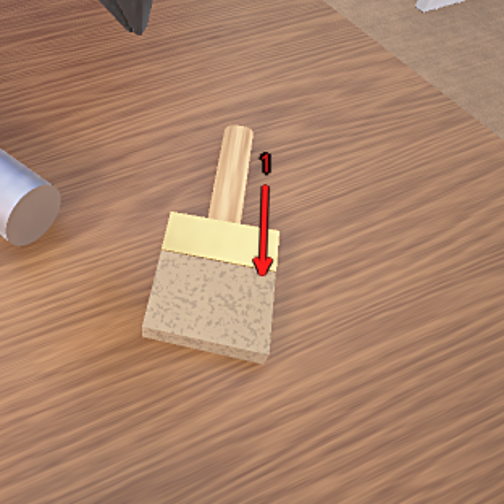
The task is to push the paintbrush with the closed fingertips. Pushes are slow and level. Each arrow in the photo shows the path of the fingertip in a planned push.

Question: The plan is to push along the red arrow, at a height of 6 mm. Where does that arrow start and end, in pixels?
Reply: From (265, 187) to (262, 272)

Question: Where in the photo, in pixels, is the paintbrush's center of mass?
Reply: (219, 244)

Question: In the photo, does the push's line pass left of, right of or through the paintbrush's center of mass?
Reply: Right of it

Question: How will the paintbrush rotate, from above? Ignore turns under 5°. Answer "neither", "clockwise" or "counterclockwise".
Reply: clockwise
